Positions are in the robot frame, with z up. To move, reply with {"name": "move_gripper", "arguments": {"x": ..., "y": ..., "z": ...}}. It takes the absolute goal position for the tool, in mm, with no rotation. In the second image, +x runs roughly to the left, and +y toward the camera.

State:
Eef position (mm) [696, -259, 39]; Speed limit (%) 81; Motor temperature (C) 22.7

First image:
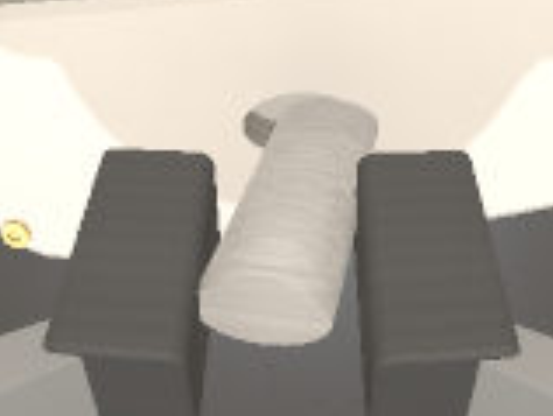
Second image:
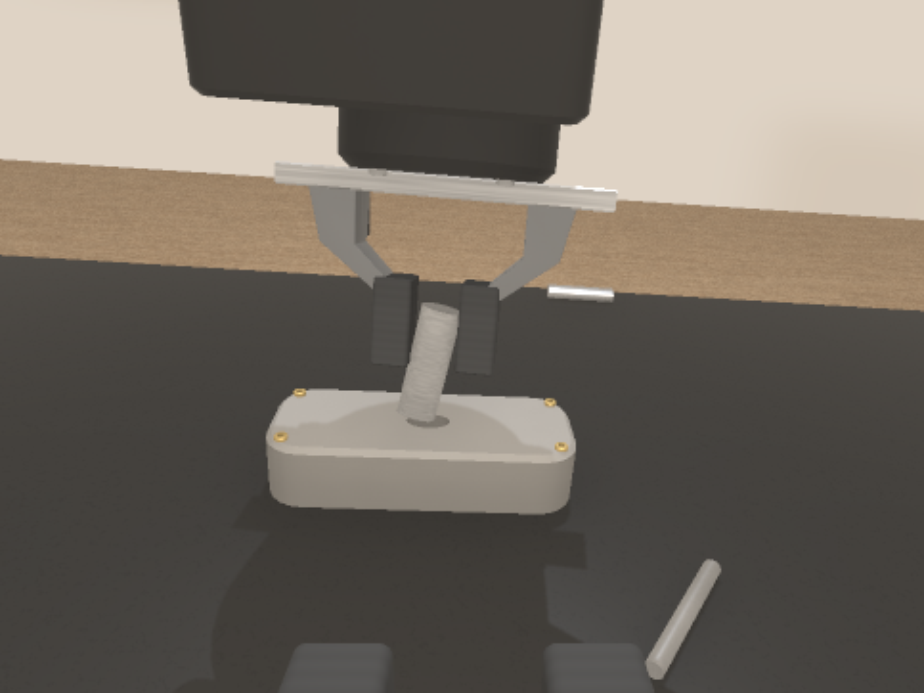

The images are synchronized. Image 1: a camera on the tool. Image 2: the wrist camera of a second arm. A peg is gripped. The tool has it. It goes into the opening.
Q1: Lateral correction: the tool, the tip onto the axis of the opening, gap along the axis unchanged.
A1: {"name": "move_gripper", "arguments": {"x": 692, "y": -260, "z": 39}}
